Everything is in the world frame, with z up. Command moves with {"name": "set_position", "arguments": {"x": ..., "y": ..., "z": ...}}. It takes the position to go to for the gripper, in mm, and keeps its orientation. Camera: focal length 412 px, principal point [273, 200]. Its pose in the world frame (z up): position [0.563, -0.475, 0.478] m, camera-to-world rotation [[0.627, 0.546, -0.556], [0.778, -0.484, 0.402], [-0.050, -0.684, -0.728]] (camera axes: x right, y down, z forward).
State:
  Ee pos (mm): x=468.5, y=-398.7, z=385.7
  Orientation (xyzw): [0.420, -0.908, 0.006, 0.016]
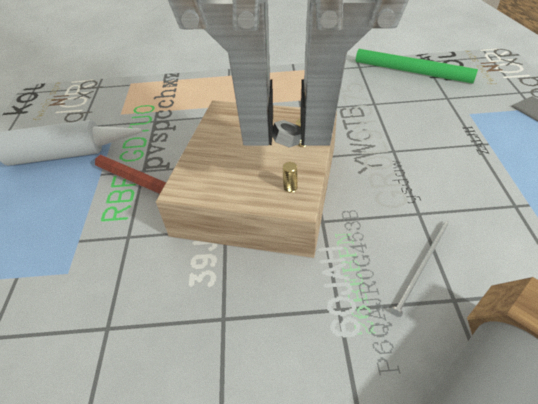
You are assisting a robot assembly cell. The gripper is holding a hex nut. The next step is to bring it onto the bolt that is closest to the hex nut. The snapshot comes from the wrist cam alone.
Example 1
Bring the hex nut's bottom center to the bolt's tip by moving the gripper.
{"name": "set_position", "arguments": {"x": 468.1, "y": -396.1, "z": 370.9}}
